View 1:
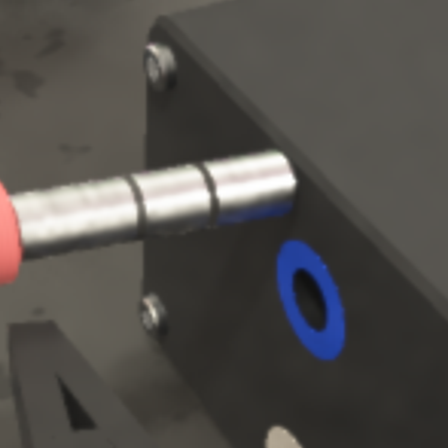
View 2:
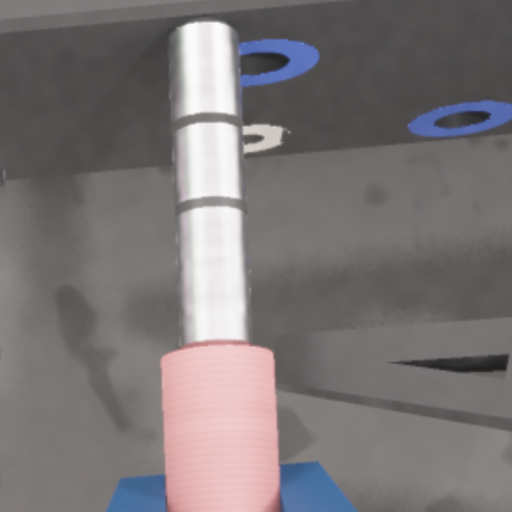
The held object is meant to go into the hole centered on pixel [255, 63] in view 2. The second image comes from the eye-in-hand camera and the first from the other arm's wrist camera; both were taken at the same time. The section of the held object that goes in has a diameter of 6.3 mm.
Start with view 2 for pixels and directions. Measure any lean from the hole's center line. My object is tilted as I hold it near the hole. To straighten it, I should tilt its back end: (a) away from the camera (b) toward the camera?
a

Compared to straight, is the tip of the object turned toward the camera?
No

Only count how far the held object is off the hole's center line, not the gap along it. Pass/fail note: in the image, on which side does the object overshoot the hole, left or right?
Left

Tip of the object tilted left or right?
Right

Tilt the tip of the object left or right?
Left

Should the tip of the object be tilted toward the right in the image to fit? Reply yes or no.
no

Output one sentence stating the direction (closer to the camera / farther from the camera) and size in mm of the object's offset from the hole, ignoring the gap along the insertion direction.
The object is 12 mm closer to the camera.

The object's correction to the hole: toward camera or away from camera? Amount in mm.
Away from camera, 12 mm.

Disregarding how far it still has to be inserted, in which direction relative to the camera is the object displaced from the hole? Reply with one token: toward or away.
toward
